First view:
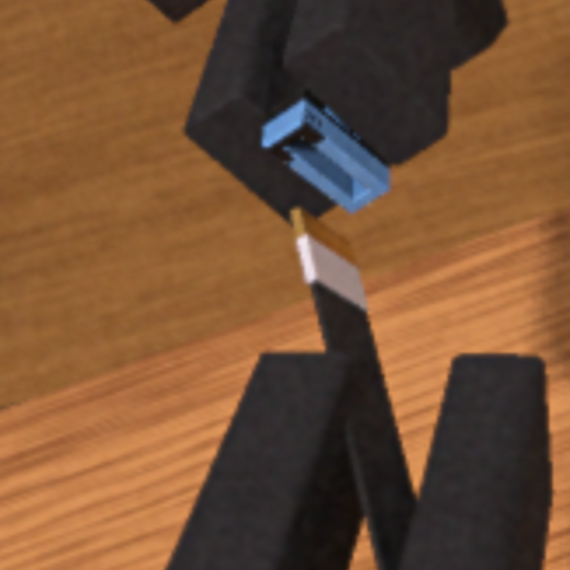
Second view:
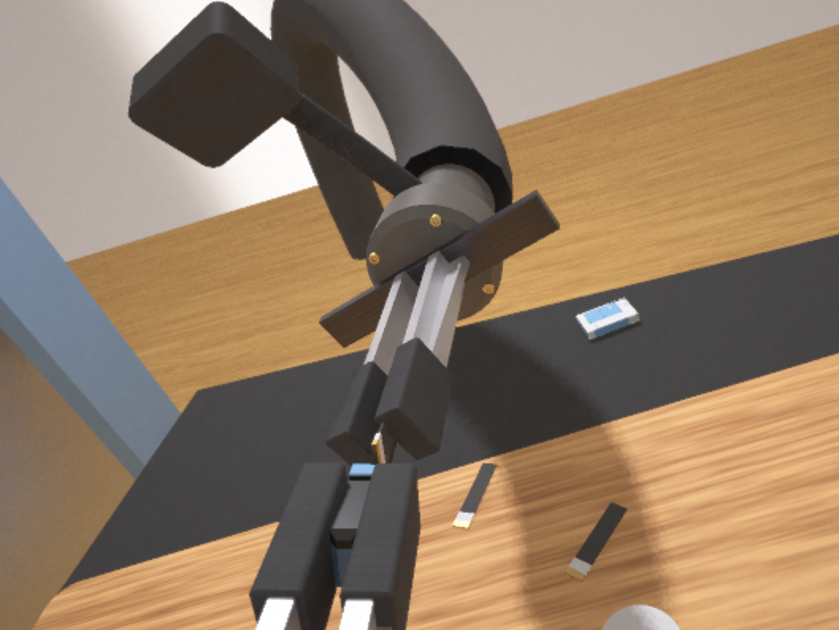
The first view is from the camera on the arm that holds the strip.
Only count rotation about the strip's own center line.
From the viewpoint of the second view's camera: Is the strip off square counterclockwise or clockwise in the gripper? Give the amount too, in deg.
22° clockwise

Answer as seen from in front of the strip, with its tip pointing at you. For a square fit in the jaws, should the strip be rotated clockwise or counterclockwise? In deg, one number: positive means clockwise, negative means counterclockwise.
-22

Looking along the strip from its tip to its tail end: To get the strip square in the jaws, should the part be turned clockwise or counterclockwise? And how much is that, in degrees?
22° counterclockwise

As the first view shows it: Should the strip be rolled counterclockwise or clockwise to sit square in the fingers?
Clockwise

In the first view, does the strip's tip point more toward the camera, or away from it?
Away
